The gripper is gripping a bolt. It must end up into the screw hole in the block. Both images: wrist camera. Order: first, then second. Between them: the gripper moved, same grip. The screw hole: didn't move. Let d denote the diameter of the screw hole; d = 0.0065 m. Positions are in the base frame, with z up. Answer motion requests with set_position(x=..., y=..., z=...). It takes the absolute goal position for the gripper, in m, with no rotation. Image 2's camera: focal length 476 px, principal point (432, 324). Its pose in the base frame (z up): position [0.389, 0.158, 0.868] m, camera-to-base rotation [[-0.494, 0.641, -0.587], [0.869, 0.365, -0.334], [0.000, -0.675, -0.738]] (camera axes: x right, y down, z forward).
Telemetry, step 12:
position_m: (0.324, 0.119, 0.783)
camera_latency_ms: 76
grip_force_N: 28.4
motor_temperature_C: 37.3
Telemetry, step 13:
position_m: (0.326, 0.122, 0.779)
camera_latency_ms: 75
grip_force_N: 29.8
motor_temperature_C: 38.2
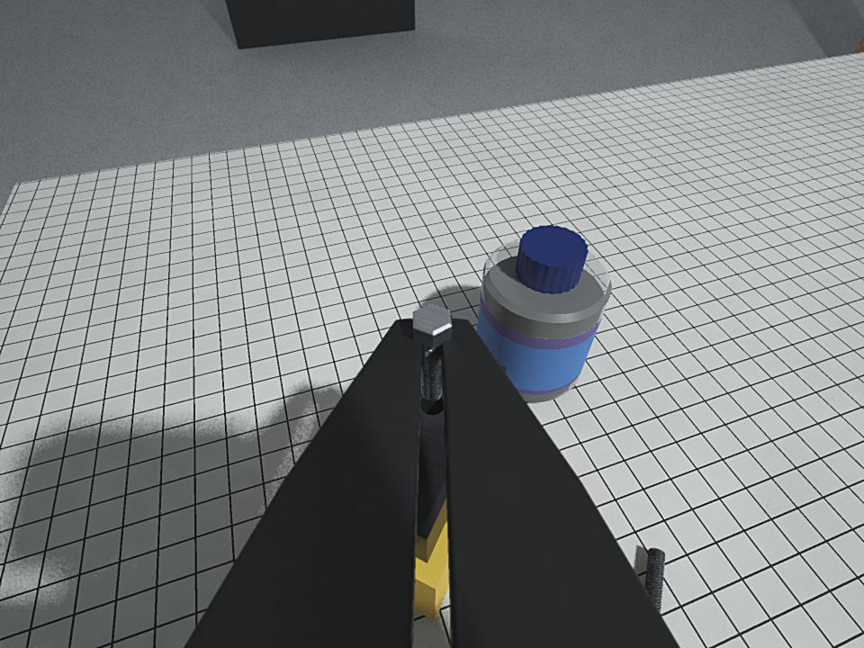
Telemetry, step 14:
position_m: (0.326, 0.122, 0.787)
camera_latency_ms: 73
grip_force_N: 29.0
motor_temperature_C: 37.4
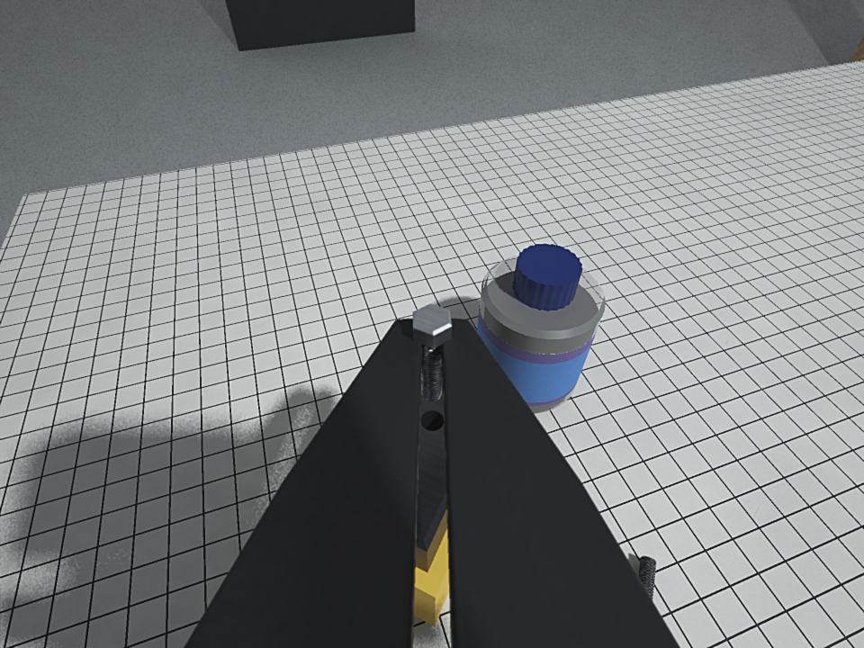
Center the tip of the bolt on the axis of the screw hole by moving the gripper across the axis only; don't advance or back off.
set_position(x=0.324, y=0.121, z=0.787)
